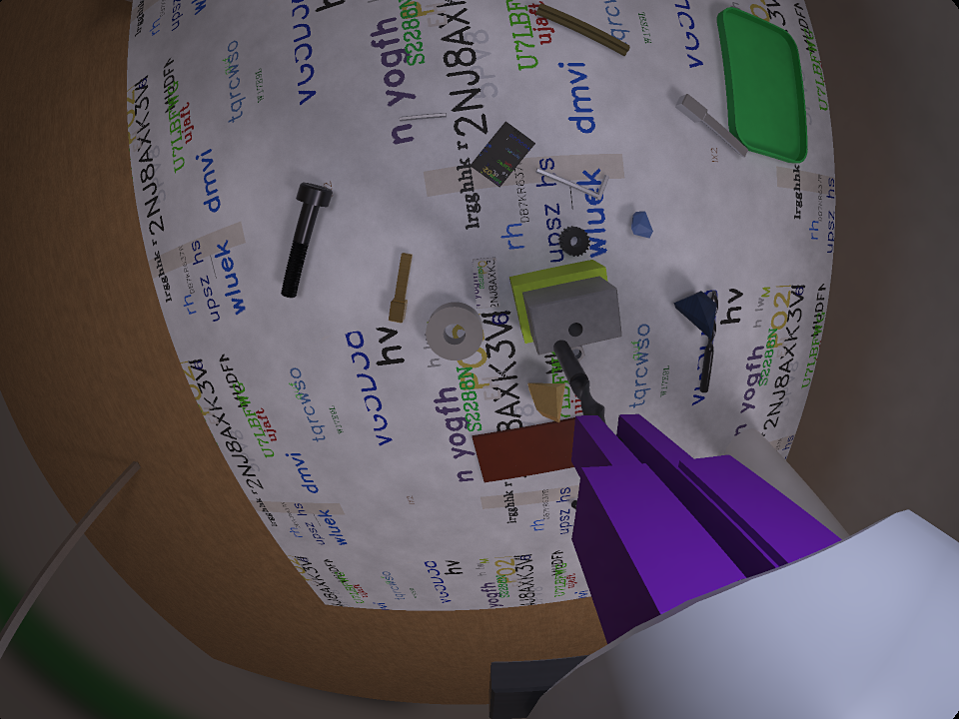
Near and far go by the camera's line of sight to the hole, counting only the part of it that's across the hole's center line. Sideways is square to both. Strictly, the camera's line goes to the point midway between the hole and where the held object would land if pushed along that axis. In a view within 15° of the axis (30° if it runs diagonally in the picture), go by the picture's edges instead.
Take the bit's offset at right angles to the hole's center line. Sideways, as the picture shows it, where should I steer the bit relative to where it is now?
Further right
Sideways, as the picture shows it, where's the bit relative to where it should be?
Too far left
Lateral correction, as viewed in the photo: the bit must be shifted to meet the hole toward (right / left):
Right
